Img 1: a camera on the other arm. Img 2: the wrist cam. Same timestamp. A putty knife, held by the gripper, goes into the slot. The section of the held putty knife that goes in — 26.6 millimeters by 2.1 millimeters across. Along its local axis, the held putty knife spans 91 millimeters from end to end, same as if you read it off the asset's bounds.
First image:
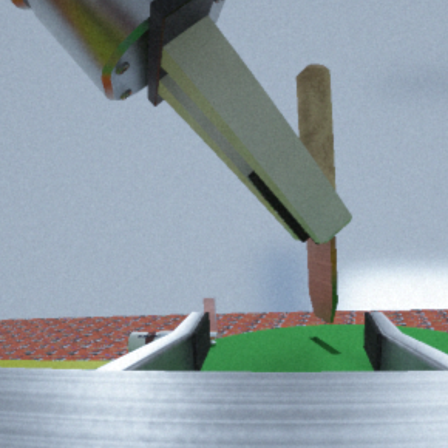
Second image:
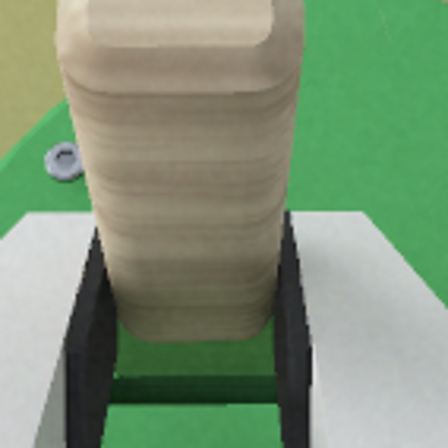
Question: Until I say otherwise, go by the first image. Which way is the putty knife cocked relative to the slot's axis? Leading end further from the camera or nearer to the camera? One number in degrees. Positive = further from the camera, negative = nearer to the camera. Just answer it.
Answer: 0
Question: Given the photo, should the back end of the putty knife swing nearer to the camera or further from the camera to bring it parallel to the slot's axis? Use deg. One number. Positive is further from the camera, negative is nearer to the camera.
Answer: 0
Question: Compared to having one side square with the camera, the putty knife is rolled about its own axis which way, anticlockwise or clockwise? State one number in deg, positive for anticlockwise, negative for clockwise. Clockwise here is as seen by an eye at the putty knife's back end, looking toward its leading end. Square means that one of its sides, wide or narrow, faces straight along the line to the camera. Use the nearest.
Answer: 18
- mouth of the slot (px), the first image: [324, 345]
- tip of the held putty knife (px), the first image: [323, 319]
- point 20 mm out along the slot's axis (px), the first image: [322, 291]
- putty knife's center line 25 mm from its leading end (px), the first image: [320, 250]
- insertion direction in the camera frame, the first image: [0.04, 0.98, 0.21]
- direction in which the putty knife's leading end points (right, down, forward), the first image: [0.04, 0.98, 0.21]
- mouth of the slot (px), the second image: [200, 390]
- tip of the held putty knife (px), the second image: [199, 371]
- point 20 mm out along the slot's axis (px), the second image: [198, 348]
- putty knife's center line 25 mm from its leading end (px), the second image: [196, 311]
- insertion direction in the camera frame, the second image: [-0.02, 0.50, 0.87]
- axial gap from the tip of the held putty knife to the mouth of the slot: 9.7 mm
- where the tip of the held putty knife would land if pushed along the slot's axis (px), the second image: [200, 390]
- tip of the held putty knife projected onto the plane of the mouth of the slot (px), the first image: [324, 345]
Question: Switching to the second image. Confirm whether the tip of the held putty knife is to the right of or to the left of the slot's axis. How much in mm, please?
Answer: 0.0 mm
